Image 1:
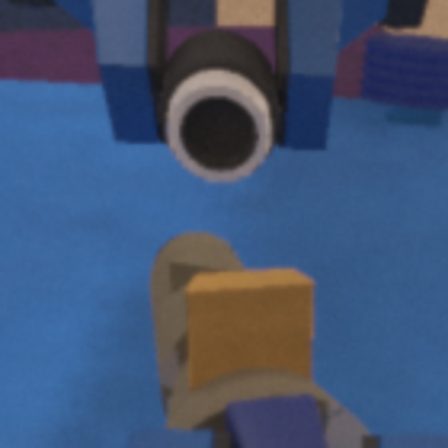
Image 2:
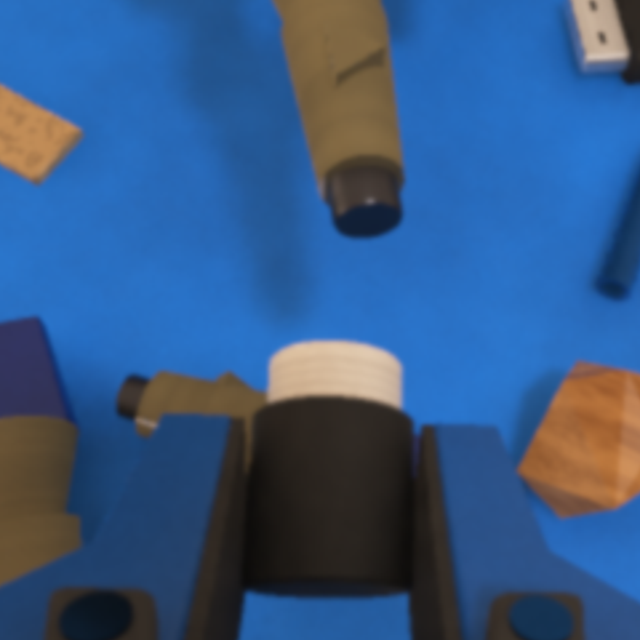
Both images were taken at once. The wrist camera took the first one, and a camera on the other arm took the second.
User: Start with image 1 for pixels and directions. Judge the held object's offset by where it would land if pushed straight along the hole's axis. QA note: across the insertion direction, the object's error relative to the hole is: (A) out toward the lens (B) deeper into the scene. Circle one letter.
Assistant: B

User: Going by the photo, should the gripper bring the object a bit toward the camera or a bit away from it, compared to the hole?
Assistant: A bit toward the camera, 9.3 mm.
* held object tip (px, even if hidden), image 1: [190, 265]
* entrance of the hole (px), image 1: [219, 134]
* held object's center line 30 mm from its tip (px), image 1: [235, 395]
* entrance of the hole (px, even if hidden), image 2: [336, 364]
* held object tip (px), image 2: [368, 221]
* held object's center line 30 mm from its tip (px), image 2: [333, 24]
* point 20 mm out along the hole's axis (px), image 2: [342, 199]
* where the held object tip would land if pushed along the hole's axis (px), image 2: [363, 392]
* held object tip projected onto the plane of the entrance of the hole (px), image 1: [196, 197]

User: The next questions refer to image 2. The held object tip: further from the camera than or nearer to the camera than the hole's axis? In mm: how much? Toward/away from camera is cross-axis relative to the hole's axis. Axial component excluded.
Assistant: further, 9.1 mm
